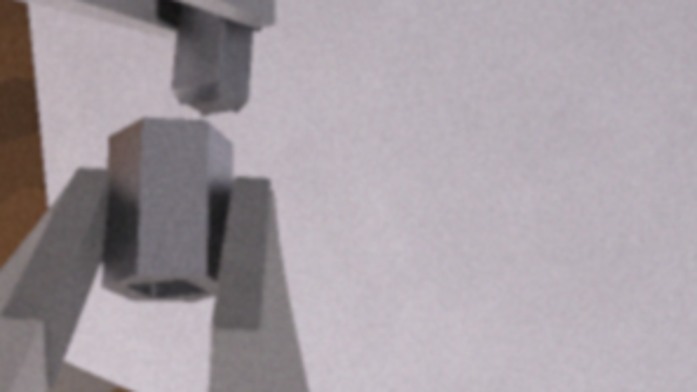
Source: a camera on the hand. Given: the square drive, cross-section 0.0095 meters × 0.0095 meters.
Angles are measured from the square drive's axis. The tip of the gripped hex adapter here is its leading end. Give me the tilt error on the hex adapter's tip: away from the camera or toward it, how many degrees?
Away from the camera, 3.9°

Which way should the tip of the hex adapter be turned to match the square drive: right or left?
Right

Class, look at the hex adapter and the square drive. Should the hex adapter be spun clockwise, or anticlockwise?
anticlockwise

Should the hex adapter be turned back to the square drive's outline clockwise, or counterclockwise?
counterclockwise

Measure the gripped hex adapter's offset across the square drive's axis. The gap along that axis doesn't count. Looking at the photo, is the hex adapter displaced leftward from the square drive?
Yes
